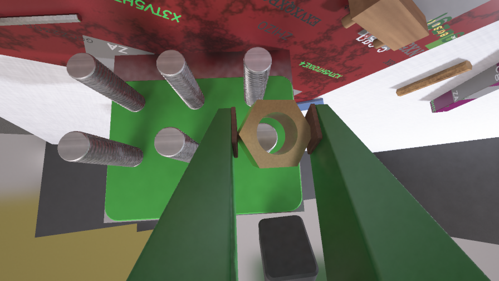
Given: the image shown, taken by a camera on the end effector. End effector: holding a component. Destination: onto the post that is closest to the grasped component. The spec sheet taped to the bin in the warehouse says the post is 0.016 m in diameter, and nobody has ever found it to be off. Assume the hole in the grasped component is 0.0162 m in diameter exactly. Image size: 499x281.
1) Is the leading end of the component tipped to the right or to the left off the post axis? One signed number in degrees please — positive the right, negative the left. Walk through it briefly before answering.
Leading end at (267, 135)
10 mm back along its center line: (274, 134)
If it were straight, that would be at (270, 130)
The difference has a component of 4.1 px to the right
At about 2.52 px/mm, that's 4.1 / 2.52 = 1.6 mm
Its back end leans asin(1.6 / 10) = 9° that way, so its leading end points to the left
Final answer: -9
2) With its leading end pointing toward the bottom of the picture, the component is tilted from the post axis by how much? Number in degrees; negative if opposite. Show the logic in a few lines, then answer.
Leading end at (267, 135)
10 mm back along its center line: (274, 134)
If it were straight, that would be at (270, 130)
The difference has a component of 3.1 px toward the bottom of the picture
At about 2.48 px/mm, that's 3.1 / 2.48 = 1.2 mm
Its back end leans asin(1.2 / 10) = 7° that way, so its leading end points toward the top of the picture
Final answer: -7
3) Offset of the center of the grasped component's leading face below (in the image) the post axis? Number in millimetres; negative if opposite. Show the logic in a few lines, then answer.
Leading end at (267, 135), post at (262, 137)
Gap along the axis ≈ 14.3 mm
Pushed straight on, it lands at (264, 141)
Its miss has a component of 4.2 px toward the bottom of the picture
Scale that way ≈ 1.93 px/mm
Offset = 4.2 / 1.93 = 2.2 mm
Final answer: 2.2
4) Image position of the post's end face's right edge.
(276, 137)
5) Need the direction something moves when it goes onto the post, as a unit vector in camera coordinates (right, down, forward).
[-0.02, 0.17, 0.98]
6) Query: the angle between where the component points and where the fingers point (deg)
66°
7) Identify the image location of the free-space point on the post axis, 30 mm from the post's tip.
(269, 121)
